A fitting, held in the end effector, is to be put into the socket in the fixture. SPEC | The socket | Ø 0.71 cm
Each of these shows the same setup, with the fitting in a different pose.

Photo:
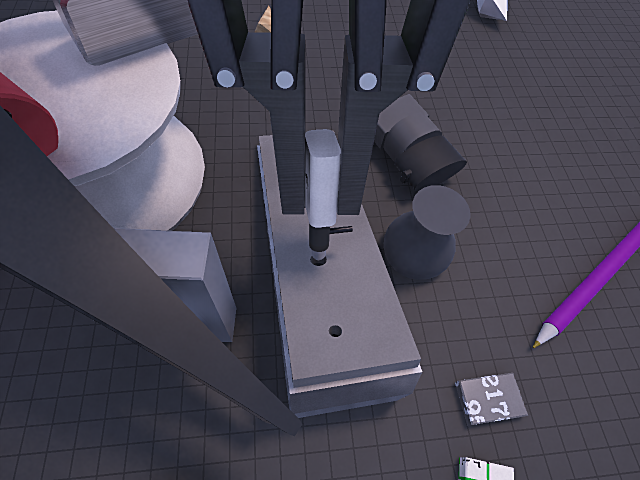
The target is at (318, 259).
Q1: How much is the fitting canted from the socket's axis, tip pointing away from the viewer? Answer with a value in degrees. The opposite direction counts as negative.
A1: 0
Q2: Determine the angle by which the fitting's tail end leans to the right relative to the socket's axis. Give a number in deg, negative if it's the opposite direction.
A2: 0
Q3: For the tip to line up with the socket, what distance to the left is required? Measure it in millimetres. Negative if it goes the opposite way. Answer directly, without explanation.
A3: 0.0

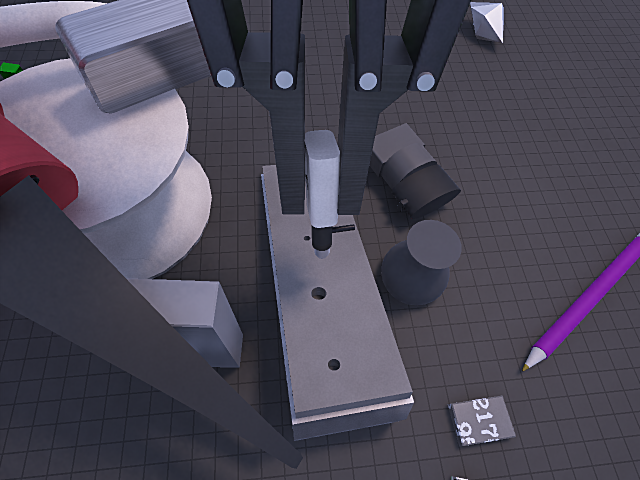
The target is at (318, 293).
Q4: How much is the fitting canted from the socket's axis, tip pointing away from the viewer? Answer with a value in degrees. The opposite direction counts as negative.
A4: 1
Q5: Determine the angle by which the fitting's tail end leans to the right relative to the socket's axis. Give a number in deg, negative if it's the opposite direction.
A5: -1
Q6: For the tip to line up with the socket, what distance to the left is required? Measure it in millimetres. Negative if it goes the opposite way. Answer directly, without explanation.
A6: 1.1

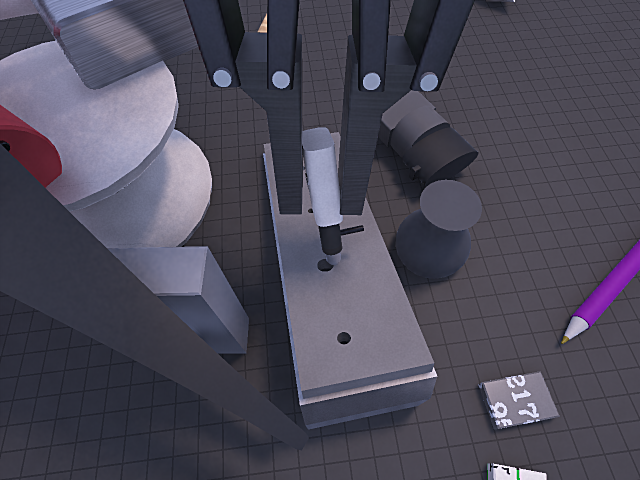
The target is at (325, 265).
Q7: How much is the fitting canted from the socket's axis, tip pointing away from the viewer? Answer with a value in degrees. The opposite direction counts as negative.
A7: -6
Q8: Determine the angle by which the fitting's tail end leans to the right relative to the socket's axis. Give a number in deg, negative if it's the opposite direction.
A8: -3
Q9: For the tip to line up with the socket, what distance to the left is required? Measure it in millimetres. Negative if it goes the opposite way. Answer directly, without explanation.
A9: 3.8

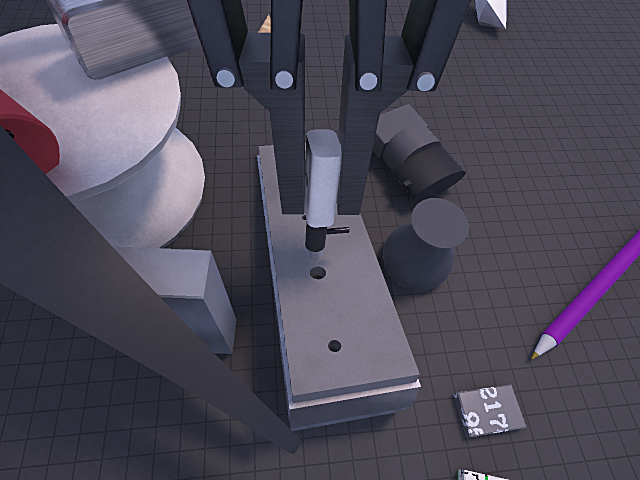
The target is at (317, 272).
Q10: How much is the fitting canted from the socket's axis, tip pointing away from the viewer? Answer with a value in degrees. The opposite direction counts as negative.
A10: 0
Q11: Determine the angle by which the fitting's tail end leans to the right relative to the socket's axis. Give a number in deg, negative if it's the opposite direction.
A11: 3
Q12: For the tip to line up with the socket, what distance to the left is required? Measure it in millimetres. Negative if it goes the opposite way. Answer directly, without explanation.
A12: -1.9

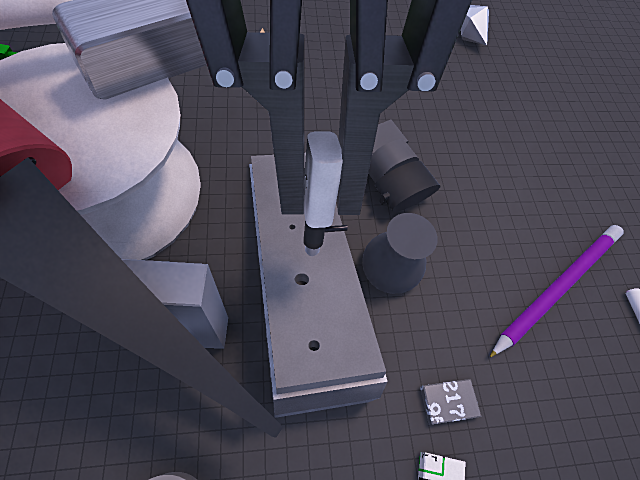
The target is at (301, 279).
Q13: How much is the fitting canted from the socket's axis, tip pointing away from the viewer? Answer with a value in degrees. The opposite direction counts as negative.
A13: 2
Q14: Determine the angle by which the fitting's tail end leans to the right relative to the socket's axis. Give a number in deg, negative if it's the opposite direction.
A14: 2
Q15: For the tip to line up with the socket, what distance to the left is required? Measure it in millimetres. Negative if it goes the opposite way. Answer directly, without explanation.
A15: 4.0

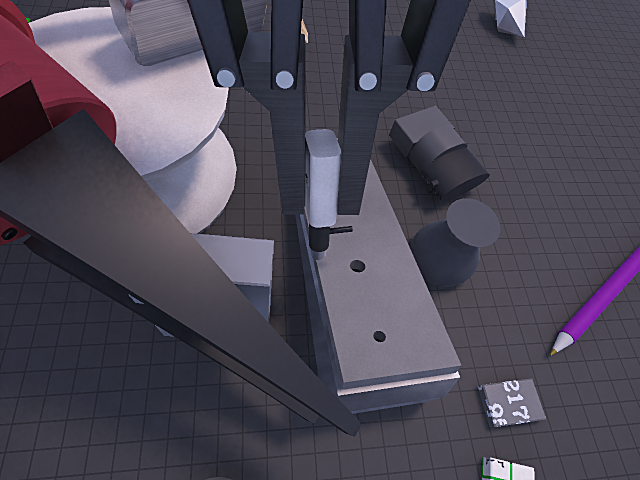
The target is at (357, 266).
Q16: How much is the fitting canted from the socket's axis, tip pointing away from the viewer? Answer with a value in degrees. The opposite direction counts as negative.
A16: 0
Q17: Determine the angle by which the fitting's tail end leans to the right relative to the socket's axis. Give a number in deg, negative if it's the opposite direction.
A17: -3
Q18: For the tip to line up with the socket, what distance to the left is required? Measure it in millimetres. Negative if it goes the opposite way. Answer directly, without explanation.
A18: -17.5

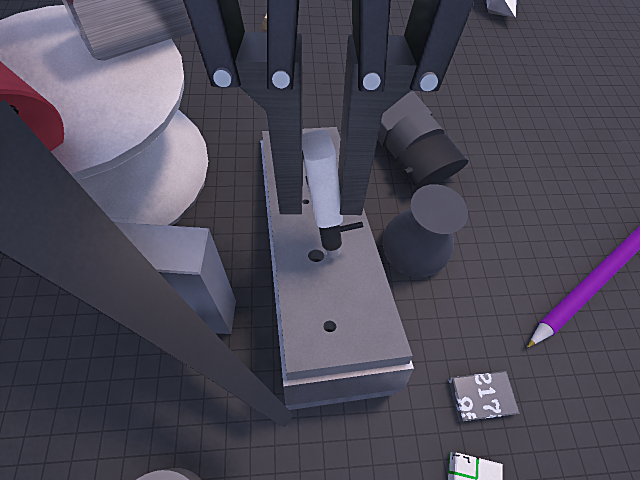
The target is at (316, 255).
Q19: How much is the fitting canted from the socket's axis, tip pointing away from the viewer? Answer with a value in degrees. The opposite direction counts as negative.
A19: 1
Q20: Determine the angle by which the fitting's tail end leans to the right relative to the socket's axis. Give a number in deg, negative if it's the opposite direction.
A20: -9
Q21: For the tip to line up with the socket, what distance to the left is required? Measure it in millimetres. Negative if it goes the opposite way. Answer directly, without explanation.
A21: 7.5

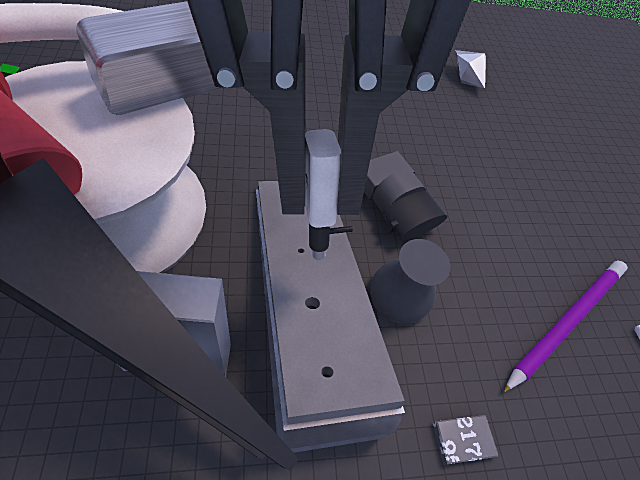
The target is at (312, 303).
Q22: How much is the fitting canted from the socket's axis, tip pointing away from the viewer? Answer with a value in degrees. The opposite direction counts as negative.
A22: 5
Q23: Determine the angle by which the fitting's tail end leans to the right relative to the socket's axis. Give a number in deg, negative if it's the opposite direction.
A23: -4
